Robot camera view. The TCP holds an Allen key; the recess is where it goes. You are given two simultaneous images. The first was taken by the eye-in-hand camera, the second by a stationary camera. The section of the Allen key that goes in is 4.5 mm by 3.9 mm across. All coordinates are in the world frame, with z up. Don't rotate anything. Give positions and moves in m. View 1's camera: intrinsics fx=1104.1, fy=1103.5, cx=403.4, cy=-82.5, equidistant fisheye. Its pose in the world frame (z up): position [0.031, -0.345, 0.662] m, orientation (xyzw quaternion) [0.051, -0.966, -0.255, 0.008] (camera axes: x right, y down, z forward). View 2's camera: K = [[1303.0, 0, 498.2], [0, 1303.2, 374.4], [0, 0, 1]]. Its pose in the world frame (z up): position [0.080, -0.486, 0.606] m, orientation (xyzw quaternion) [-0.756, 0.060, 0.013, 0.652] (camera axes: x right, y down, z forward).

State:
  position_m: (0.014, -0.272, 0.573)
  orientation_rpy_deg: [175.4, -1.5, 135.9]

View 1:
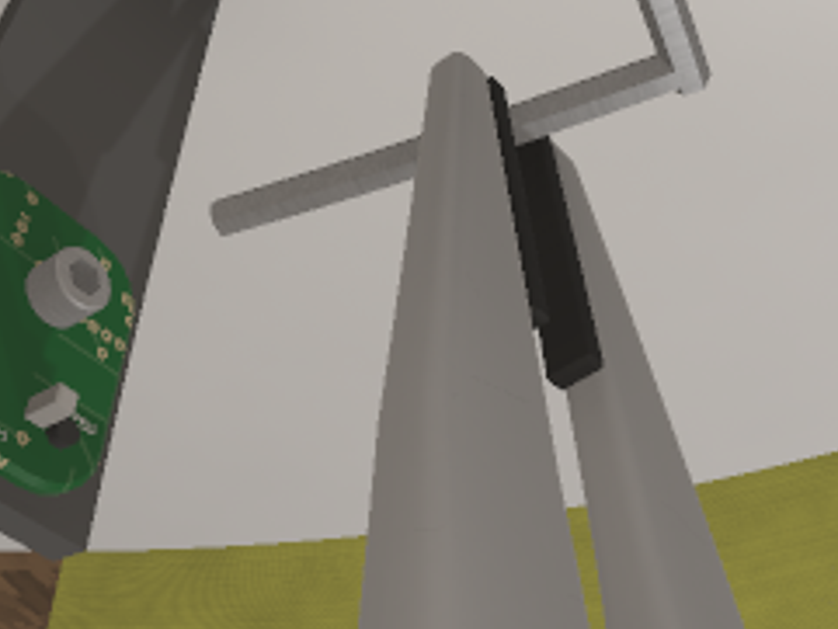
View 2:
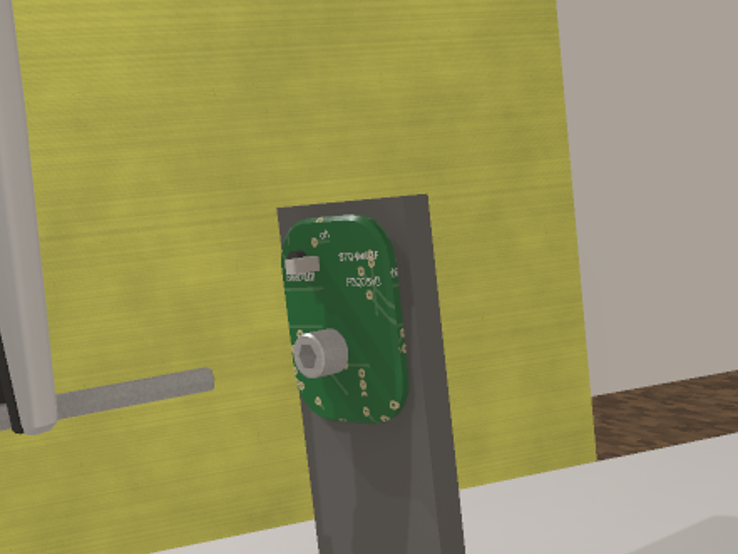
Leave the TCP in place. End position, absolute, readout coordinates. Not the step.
(0.014, -0.272, 0.573)
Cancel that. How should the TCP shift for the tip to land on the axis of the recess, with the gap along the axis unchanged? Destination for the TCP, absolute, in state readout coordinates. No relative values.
(0.016, -0.274, 0.574)
